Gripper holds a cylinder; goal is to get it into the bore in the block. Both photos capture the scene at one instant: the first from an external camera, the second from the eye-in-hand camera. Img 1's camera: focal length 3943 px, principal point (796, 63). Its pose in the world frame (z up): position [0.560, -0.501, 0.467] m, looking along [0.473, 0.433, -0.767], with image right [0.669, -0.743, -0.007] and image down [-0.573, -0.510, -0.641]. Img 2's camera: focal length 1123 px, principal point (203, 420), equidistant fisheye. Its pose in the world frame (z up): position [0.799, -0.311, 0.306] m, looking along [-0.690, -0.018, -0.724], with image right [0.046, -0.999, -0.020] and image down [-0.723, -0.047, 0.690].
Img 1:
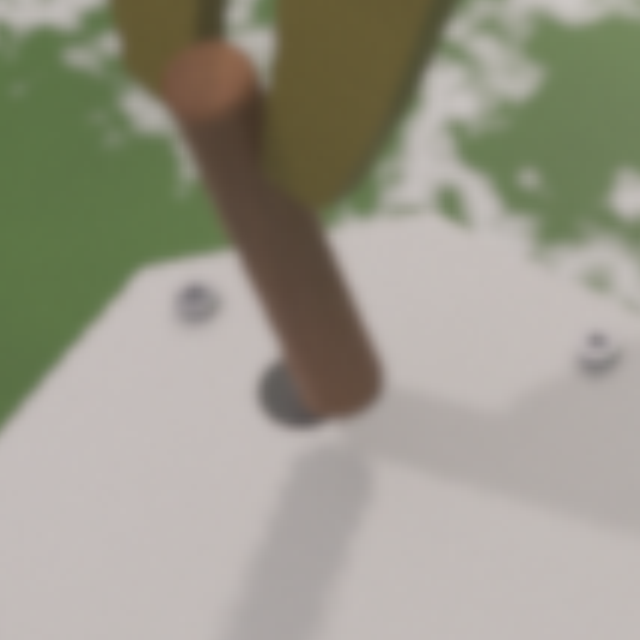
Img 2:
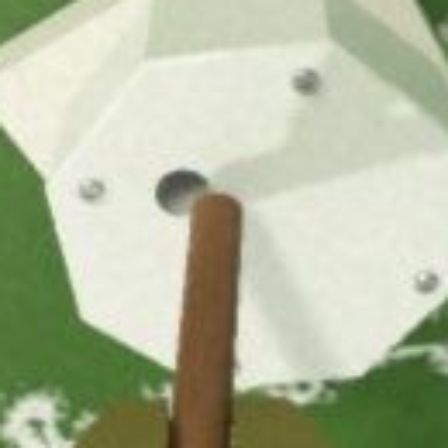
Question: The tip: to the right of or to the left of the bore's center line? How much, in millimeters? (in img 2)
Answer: Right, 5.9 mm
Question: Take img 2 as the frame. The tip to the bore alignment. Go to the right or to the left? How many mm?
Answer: Left, 5.9 mm
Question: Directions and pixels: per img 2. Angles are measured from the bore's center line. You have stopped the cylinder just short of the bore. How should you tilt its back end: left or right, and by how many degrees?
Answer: Right, 2°
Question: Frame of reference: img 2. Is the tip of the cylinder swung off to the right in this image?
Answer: Yes.
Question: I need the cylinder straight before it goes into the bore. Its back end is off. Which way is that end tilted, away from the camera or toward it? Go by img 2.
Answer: Away from the camera.
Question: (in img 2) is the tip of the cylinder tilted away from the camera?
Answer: no
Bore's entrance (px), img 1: (304, 389)
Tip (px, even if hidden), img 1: (344, 385)
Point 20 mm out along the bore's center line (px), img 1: (283, 270)
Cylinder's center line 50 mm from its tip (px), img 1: (219, 103)
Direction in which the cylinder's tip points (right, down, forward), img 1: [0.13, 0.57, 0.81]
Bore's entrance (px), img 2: (183, 194)
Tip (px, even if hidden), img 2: (217, 209)
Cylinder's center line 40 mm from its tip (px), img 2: (203, 391)
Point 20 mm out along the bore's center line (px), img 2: (179, 260)
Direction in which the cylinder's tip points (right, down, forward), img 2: [0.06, -0.79, 0.62]
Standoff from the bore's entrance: 5.5 mm
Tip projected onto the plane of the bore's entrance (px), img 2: (217, 192)
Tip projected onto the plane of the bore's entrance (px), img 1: (350, 417)
